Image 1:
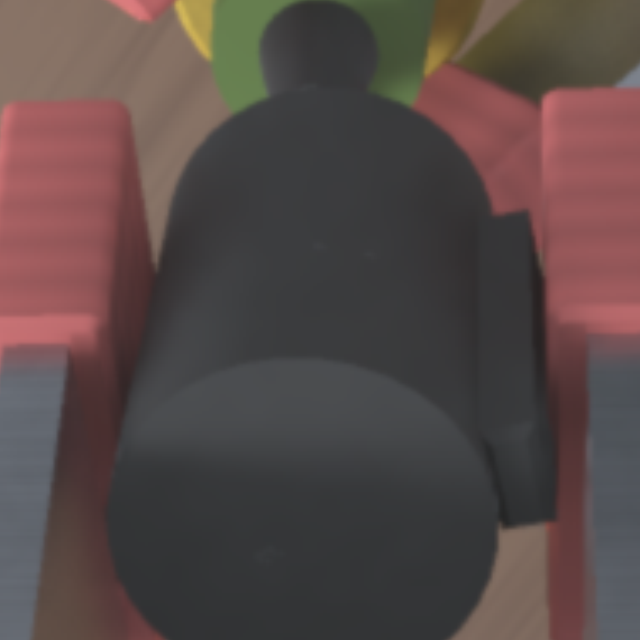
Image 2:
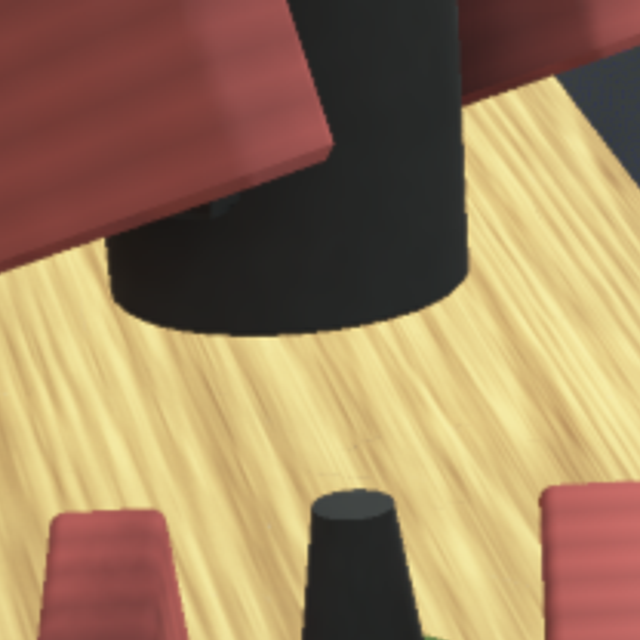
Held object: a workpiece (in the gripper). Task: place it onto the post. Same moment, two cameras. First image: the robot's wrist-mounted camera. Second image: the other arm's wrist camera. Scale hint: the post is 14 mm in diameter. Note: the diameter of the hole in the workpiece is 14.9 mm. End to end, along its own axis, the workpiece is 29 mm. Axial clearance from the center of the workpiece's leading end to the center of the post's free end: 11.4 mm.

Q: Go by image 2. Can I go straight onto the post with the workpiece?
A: Not yet. Shift the workpiece 2.2 mm right. Then slide it straight on.
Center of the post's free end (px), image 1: (311, 121)
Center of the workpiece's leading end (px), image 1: (332, 238)
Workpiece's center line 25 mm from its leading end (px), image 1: (307, 483)
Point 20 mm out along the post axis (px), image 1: (294, 283)
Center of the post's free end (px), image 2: (352, 504)
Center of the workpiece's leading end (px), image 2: (290, 283)
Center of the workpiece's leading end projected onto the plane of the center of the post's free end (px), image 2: (308, 507)
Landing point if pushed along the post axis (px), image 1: (339, 149)
